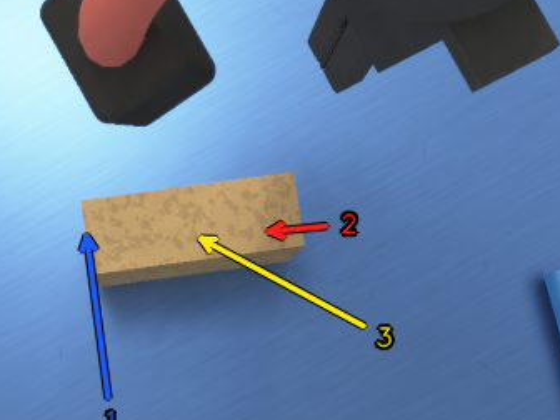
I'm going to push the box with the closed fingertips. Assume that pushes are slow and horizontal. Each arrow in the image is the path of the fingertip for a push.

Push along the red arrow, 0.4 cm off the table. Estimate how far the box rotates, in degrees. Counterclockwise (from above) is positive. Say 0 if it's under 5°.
0
